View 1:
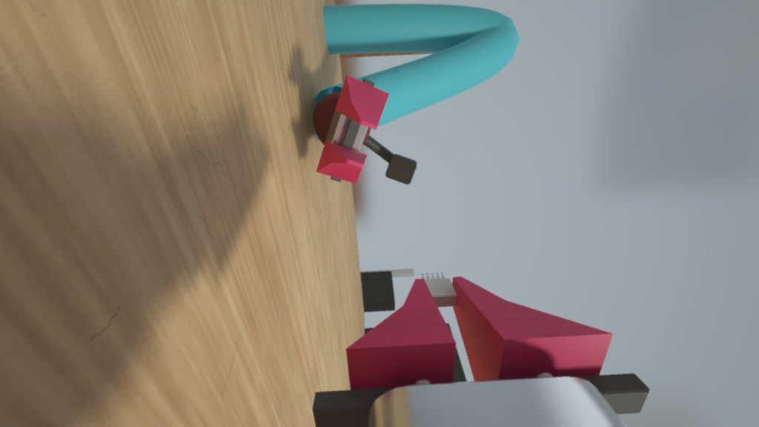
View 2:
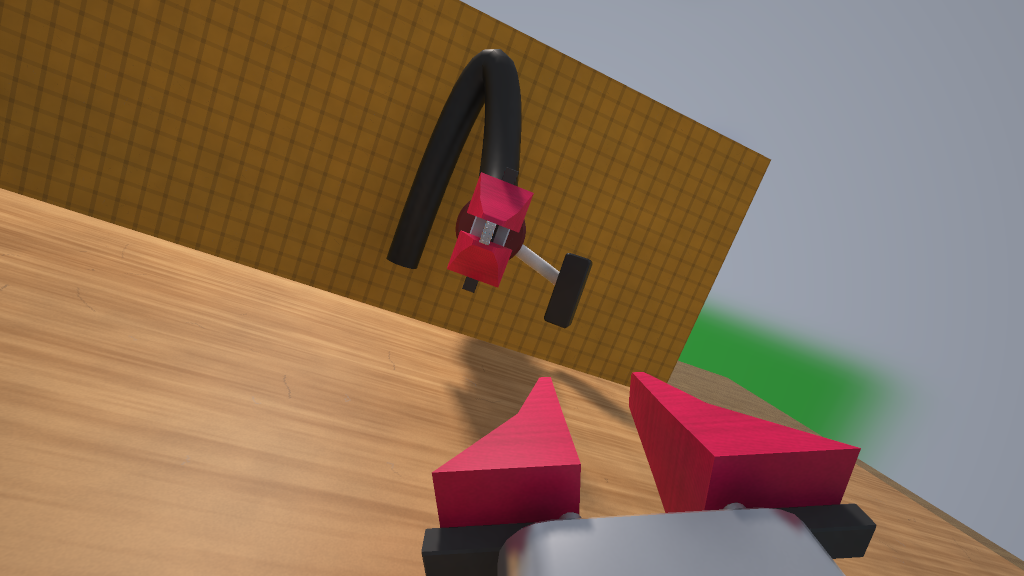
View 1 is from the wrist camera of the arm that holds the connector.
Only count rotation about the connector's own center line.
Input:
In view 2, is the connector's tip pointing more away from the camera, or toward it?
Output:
Toward
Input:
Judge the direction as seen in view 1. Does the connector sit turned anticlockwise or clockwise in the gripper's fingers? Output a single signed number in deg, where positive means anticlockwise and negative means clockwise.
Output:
0
